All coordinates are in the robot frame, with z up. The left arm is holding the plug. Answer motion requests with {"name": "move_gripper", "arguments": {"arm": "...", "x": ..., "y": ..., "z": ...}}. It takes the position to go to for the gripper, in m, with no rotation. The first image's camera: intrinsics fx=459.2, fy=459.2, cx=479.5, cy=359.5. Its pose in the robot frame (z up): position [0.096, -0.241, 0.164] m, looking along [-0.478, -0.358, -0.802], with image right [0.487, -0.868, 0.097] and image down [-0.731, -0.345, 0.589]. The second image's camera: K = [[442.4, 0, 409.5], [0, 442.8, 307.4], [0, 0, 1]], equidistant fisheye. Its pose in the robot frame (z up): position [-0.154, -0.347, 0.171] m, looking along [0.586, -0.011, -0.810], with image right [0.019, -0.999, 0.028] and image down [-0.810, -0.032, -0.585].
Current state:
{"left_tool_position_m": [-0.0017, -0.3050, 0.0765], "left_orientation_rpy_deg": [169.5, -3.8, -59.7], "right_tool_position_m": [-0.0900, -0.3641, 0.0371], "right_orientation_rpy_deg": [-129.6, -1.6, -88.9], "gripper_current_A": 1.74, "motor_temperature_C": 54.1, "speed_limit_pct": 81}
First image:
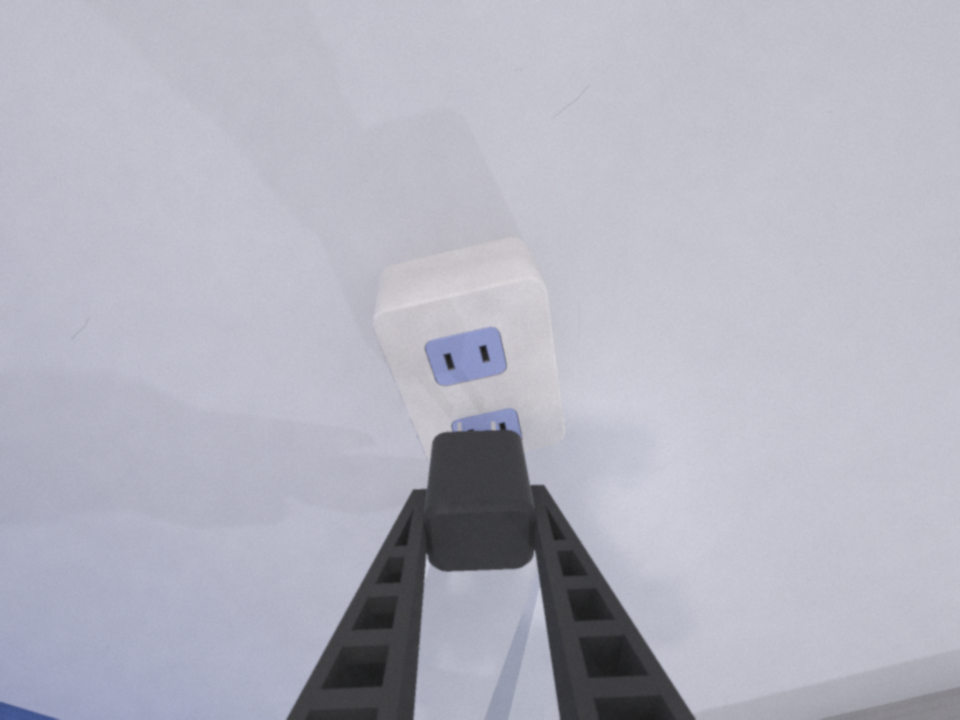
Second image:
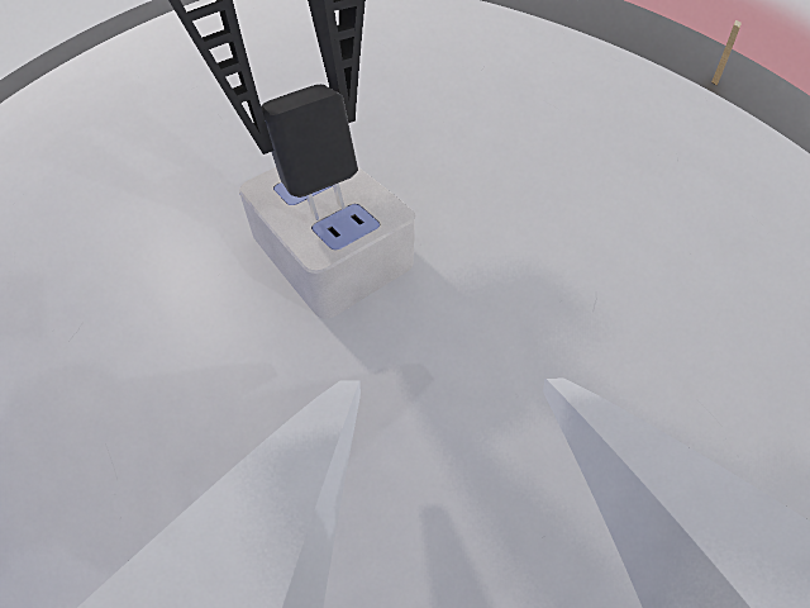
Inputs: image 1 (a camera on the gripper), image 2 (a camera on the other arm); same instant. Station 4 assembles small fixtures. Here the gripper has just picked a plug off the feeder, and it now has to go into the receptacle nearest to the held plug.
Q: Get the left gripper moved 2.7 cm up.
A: {"name": "move_gripper", "arguments": {"arm": "left", "x": -0.0017, "y": -0.3050, "z": 0.1035}}

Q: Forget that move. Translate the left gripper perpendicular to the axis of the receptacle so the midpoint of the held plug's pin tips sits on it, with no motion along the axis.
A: {"name": "move_gripper", "arguments": {"arm": "left", "x": -0.0056, "y": -0.3128, "z": 0.0765}}
